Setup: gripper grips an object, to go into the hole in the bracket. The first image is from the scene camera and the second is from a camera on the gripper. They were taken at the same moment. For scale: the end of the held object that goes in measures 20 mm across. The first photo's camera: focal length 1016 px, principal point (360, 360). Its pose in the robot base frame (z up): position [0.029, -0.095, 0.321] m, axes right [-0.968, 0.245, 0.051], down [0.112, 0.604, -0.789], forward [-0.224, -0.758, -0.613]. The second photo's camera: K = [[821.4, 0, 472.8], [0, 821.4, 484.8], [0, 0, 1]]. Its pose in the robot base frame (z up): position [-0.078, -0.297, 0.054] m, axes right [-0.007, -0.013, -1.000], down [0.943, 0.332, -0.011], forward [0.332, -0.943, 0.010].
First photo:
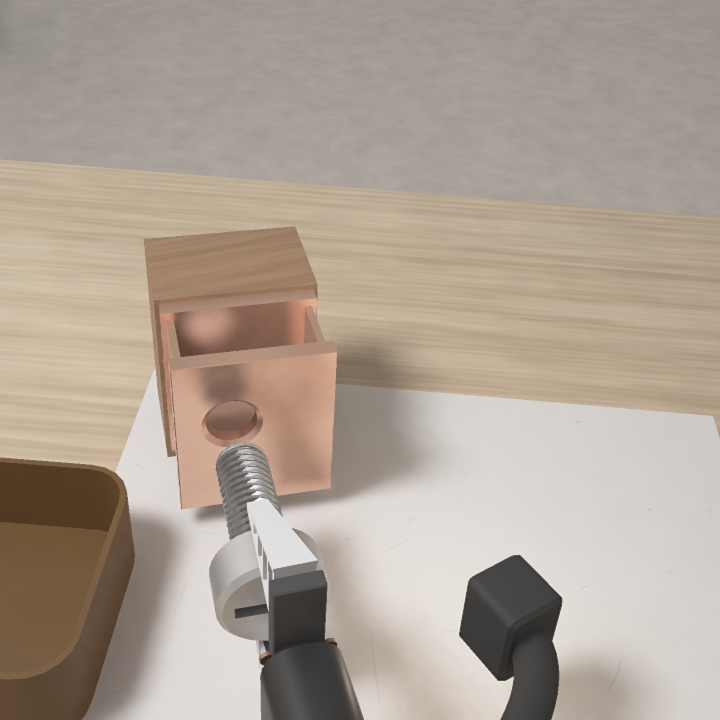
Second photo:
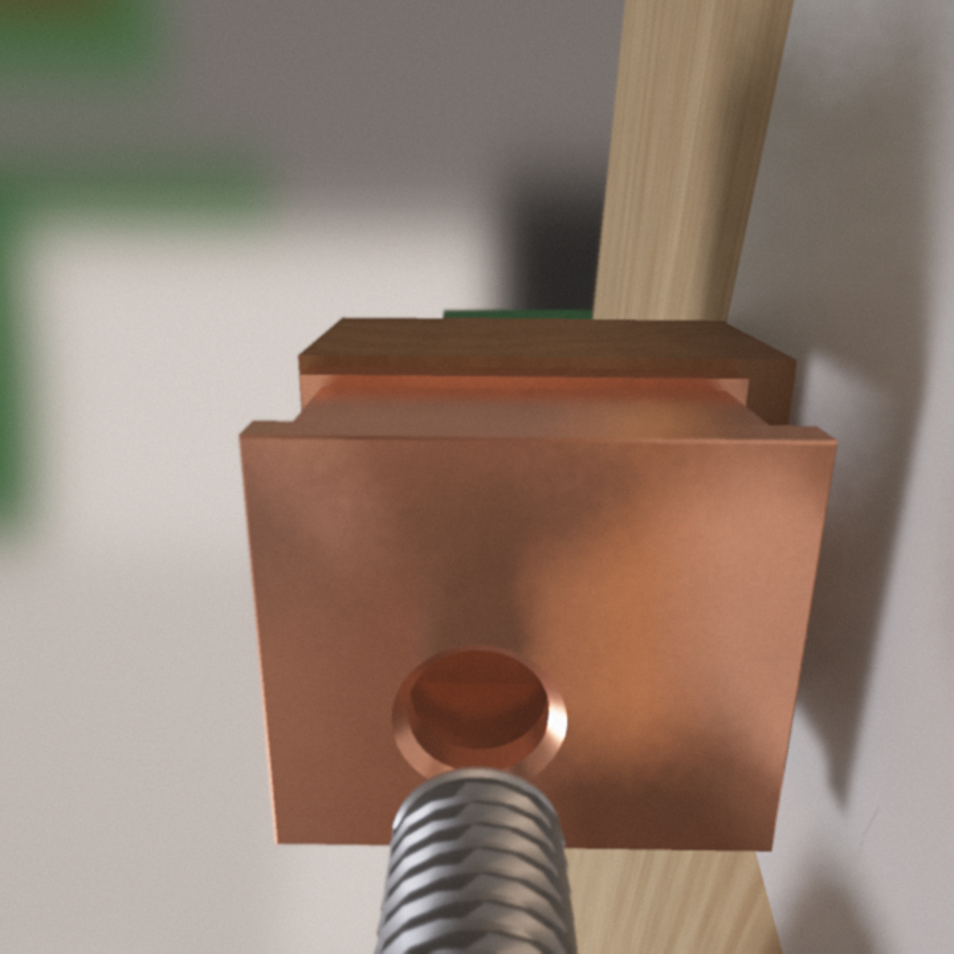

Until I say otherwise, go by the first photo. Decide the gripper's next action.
It's lined up and straight, so push it straight in.
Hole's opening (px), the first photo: (232, 424)
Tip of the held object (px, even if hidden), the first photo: (240, 460)
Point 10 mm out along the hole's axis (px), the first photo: (236, 441)
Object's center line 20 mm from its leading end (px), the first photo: (249, 498)
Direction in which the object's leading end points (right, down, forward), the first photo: [-0.25, -0.60, 0.76]
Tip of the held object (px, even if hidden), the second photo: (477, 832)
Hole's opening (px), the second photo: (478, 721)
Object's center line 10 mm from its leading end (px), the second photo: (476, 902)
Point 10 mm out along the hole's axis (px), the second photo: (478, 768)
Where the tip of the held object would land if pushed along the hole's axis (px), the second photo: (478, 721)
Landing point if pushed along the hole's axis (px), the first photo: (232, 424)
